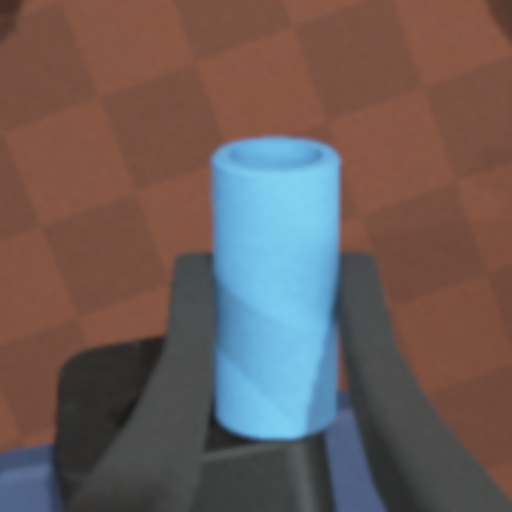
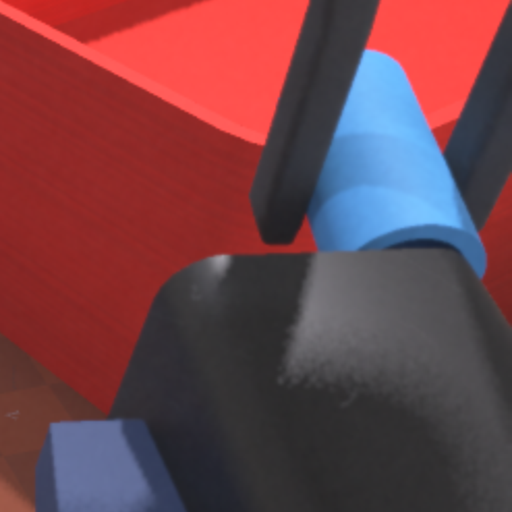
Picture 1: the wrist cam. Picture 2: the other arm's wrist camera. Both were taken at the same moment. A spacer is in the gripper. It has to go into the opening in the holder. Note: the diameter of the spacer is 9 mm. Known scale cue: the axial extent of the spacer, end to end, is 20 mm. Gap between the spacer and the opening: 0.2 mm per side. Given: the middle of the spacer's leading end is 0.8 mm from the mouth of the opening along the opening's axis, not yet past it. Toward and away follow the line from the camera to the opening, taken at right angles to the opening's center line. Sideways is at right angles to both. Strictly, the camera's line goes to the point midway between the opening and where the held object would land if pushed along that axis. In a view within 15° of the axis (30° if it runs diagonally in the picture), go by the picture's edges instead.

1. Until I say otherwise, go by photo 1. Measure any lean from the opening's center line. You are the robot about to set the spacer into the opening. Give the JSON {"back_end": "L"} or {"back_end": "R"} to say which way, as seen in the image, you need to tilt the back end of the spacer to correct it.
{"back_end": "L"}

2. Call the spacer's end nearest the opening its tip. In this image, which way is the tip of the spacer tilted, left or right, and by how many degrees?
Left, 8 degrees

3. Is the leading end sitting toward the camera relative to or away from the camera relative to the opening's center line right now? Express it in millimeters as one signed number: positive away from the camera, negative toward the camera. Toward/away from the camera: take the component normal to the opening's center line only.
-5.6

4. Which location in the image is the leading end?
[275, 410]

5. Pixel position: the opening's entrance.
[176, 403]

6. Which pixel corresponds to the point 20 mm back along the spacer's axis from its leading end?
[275, 154]

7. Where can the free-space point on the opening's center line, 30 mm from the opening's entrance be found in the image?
[107, 33]

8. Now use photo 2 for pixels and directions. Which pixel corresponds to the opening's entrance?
[270, 347]

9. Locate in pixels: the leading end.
[407, 276]

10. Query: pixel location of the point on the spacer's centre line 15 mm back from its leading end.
[354, 139]

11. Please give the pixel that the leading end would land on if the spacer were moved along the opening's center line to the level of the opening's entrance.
[412, 284]

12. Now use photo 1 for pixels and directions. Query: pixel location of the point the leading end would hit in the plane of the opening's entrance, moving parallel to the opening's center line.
[277, 419]
